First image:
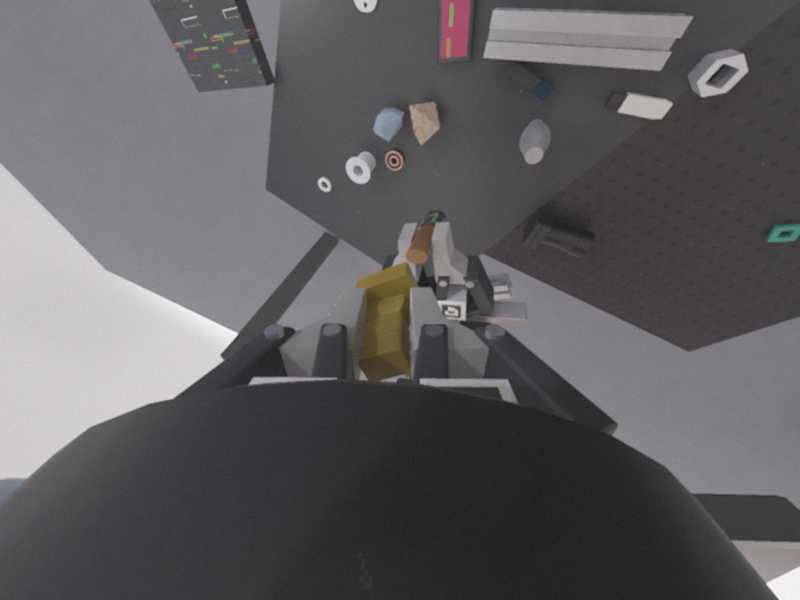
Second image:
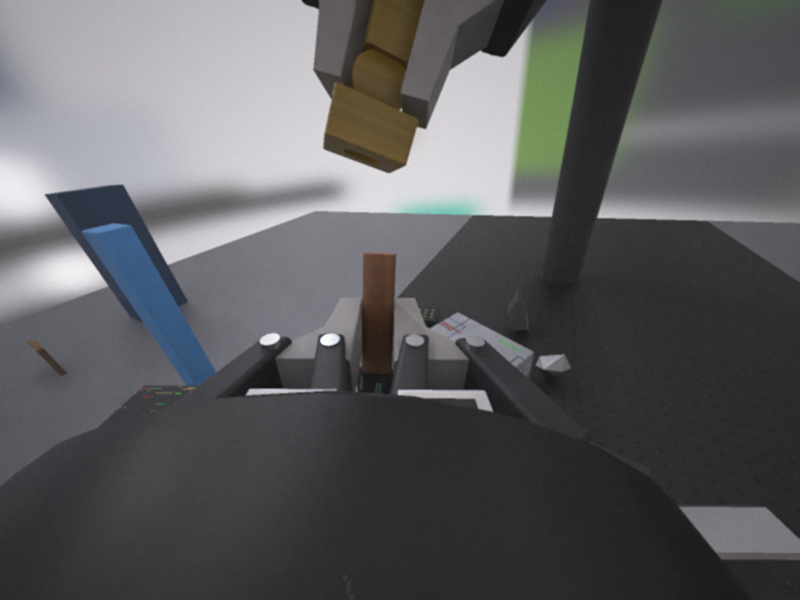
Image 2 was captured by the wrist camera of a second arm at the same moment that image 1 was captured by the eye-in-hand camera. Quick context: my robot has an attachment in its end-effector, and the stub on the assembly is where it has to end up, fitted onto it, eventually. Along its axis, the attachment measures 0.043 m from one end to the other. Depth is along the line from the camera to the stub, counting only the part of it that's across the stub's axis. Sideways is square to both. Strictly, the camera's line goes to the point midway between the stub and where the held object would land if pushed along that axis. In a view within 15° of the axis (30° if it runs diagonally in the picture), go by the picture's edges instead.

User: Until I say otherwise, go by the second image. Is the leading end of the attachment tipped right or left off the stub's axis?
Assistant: Left
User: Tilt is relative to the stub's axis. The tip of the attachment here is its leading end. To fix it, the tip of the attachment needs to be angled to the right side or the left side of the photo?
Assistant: It needs to be angled to the right side.
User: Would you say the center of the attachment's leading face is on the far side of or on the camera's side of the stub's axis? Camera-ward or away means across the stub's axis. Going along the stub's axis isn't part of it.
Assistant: Camera's side
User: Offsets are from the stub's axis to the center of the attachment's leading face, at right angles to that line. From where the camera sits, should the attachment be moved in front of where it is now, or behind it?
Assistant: behind
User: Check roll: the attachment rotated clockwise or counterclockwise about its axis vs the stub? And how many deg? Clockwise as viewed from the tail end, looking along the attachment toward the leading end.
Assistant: Counterclockwise, 21 degrees
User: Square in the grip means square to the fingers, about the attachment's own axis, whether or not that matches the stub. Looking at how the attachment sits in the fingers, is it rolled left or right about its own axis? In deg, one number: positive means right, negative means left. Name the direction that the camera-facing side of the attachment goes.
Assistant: +21
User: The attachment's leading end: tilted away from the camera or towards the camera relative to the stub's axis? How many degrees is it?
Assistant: Away, 2 degrees
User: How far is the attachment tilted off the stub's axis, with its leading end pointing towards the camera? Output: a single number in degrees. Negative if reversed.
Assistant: -2
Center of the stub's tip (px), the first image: [416, 256]
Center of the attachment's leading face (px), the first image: [390, 289]
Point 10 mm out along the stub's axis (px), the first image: [411, 265]
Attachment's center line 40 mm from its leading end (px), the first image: [385, 359]
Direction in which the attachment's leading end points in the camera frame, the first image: [0.03, -0.49, 0.87]
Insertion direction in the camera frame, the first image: [0.27, -0.49, 0.83]
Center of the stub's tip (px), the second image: [379, 253]
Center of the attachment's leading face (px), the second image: [362, 157]
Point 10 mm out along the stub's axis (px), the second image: [380, 221]
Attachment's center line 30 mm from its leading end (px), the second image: [390, 40]
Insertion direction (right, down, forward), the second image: [-0.03, 0.98, 0.20]
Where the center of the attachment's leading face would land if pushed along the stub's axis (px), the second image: [361, 253]
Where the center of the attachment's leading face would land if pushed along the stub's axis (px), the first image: [405, 262]
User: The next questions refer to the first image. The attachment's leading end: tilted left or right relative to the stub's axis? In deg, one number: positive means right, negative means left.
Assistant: -12
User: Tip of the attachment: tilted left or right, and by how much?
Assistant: Left by 12°
